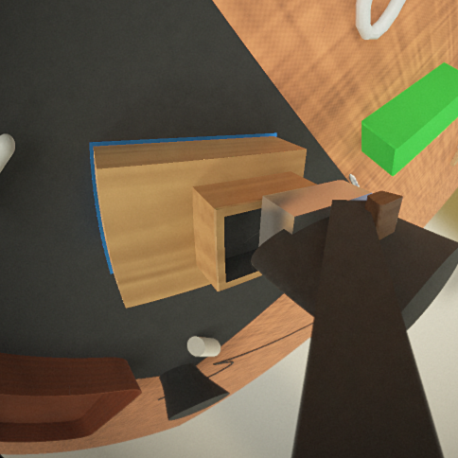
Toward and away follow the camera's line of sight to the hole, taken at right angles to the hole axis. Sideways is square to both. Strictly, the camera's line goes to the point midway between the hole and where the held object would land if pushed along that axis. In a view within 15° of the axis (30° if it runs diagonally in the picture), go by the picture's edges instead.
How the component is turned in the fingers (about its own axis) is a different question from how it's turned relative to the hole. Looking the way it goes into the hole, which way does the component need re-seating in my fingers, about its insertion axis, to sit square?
Counterclockwise

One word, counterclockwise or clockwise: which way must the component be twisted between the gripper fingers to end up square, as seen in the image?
counterclockwise

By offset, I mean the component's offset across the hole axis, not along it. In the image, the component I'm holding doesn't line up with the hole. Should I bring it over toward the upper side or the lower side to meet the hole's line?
lower

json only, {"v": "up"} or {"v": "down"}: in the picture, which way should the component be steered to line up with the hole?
{"v": "down"}

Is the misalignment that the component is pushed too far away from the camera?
Yes

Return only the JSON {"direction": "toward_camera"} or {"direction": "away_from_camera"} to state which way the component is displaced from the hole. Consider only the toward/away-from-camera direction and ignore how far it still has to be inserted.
{"direction": "away_from_camera"}
